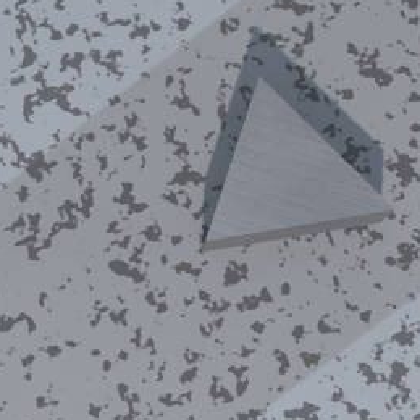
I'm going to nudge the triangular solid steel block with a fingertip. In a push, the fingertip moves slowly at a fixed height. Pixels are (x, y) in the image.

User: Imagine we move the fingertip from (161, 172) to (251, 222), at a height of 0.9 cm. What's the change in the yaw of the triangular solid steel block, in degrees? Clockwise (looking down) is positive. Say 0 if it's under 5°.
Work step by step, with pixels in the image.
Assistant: In the image, it goes mostly right.
The center of mass is at (282, 182).
The push's line passes below the center of mass.
Pushing right, below the center of mass, turns it counterclockwise.
Answer: -32
